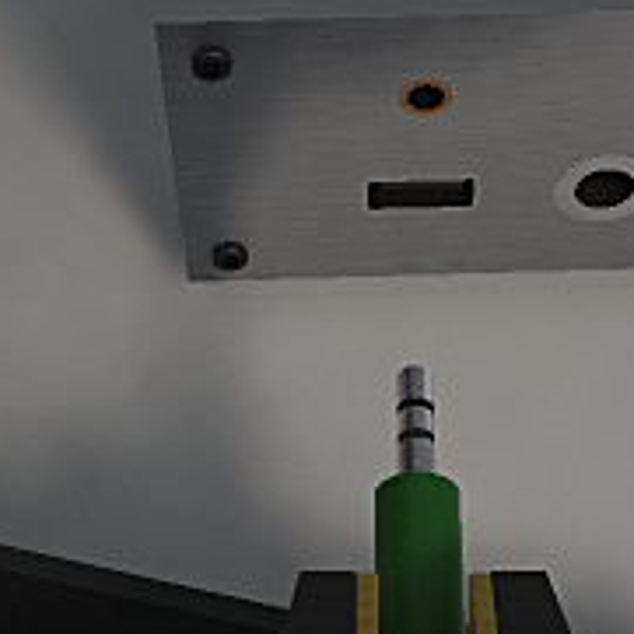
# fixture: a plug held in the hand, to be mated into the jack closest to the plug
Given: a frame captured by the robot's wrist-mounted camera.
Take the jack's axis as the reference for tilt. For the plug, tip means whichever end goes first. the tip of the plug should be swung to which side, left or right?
left
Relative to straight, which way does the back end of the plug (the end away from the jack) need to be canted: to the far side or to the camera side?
Far side
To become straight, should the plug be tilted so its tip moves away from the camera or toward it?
It should be tilted so its tip moves toward the camera.
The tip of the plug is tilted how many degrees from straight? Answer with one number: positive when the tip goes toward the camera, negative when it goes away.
-2°
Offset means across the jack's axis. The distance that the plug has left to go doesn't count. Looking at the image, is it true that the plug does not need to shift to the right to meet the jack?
No
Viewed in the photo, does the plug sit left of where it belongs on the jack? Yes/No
Yes
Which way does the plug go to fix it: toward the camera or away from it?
Away from the camera, 3 mm.
